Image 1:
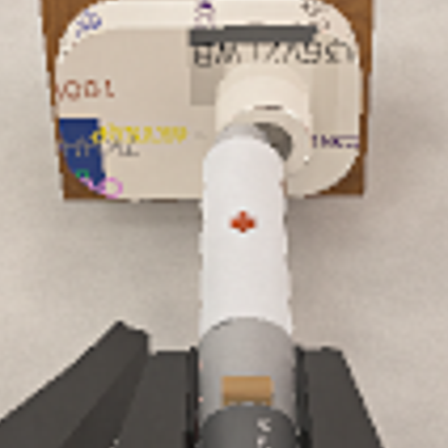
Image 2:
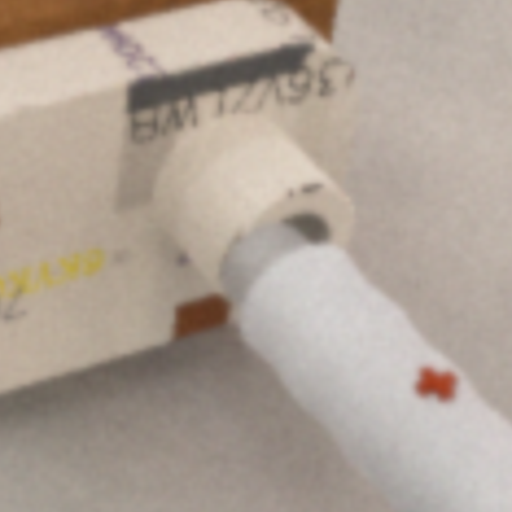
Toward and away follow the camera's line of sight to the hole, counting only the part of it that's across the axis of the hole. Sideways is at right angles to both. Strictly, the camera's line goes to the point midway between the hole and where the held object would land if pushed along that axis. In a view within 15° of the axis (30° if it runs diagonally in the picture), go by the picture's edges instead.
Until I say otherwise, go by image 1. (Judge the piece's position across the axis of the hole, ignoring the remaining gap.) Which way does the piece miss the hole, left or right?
left

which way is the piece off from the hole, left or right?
left

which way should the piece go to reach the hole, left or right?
right
